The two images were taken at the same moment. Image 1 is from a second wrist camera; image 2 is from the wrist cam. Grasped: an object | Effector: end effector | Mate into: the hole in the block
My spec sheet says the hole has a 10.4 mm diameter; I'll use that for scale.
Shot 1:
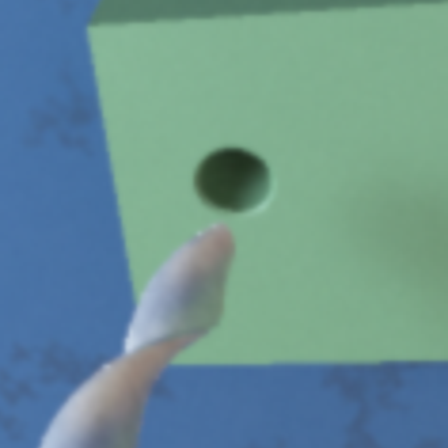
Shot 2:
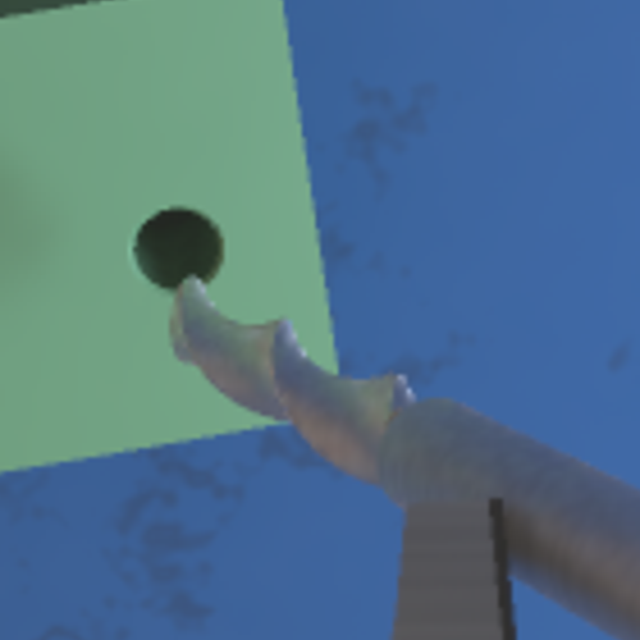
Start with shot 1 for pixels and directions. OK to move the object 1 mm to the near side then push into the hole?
No. That move goes the wrong way. Swing the object's rear end 14.9° right and 10.1° to the near side, pivoting on its leading end. Shift the object 1 mm to the far side. Then push it straight in.
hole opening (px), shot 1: (234, 182)
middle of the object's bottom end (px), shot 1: (218, 251)
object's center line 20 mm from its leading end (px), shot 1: (151, 352)
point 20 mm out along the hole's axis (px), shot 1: (217, 261)
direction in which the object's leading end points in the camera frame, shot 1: [0.42, -0.60, 0.68]
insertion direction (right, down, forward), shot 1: [0.15, -0.55, 0.82]
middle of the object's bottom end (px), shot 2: (189, 319)
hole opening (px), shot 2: (176, 251)
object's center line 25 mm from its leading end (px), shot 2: (278, 370)
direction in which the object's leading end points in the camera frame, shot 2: [-0.42, -0.05, 0.90]
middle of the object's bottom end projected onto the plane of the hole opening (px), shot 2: (176, 262)
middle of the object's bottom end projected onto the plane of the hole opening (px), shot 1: (235, 173)
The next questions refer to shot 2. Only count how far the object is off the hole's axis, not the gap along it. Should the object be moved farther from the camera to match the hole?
No
